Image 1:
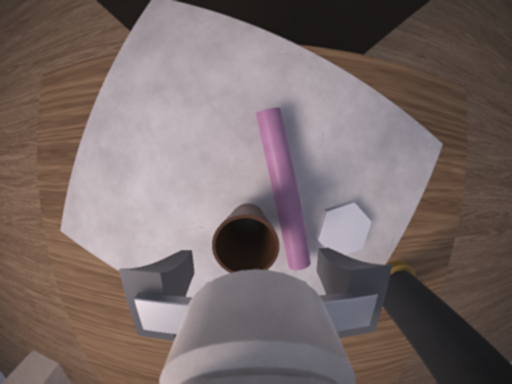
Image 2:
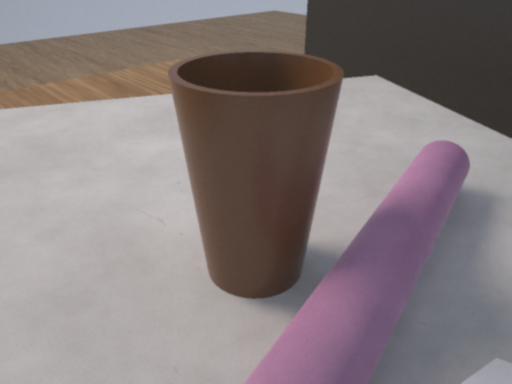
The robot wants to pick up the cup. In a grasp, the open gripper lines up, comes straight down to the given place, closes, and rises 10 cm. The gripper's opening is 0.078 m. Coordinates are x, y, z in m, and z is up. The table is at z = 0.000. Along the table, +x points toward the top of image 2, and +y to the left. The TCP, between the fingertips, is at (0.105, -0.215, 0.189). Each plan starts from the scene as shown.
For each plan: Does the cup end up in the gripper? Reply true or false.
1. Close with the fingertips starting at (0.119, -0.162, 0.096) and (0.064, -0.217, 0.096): true
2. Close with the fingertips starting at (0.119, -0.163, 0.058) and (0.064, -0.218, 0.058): true
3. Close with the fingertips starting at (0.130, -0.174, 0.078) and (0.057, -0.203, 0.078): true
